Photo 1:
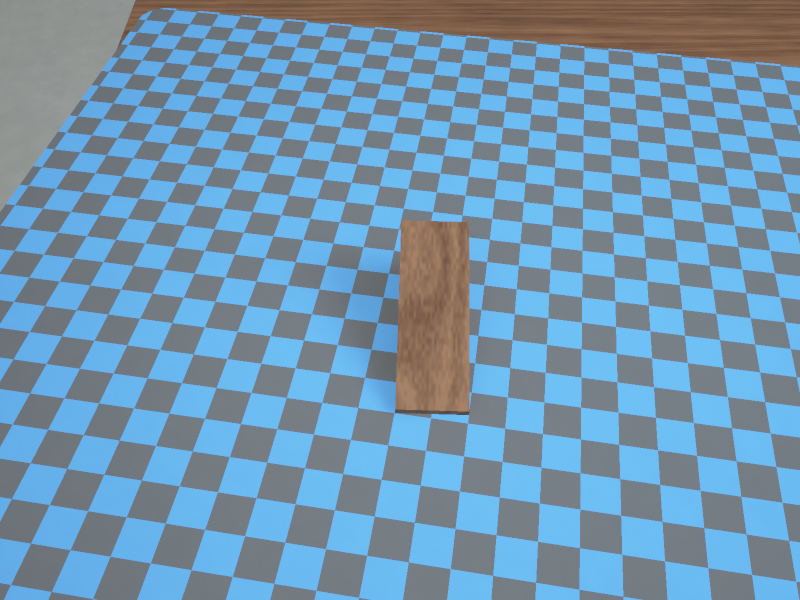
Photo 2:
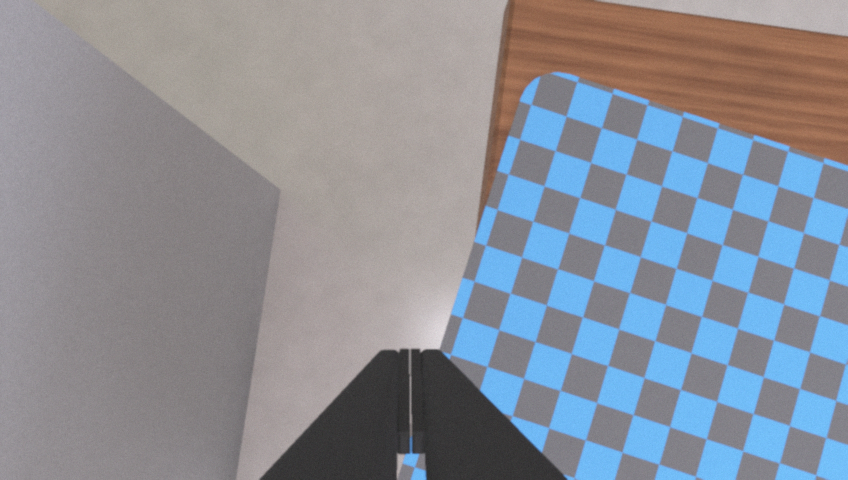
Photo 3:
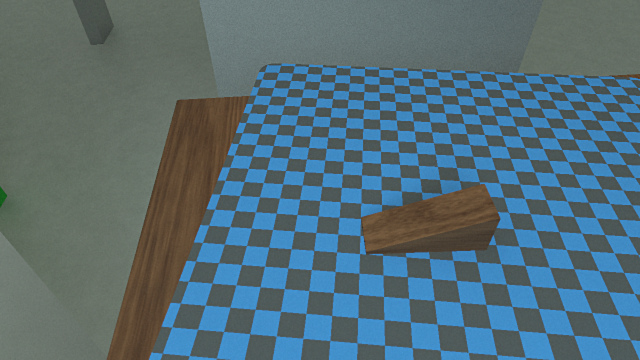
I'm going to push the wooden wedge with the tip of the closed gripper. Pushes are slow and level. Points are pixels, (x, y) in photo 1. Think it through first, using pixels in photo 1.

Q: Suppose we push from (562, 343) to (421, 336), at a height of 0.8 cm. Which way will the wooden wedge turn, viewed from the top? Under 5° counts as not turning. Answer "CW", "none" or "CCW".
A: Center of mass: (433, 300)
Looking along the push, its line passes 1.9 cm left of the center of mass.
Pushing on the left turns it clockwise.
Answer: CW
